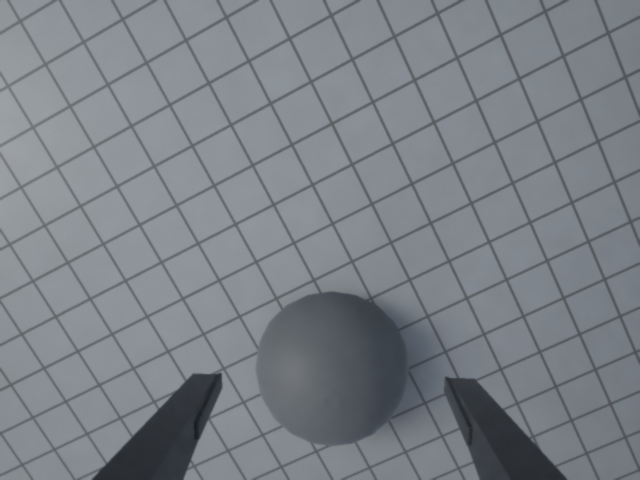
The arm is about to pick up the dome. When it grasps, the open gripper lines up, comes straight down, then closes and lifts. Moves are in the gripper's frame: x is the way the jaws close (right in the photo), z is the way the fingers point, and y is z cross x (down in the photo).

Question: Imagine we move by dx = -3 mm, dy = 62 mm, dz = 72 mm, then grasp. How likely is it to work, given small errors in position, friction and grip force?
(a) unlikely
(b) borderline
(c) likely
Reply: a

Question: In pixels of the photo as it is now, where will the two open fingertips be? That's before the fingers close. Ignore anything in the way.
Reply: (256, 434) and (395, 437)
